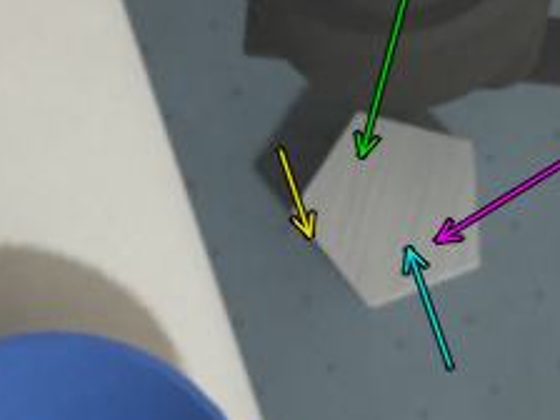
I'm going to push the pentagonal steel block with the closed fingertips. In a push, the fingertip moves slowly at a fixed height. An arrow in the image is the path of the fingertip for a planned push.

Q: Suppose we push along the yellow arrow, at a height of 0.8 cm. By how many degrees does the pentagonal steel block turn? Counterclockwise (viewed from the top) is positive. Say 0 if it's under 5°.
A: 23
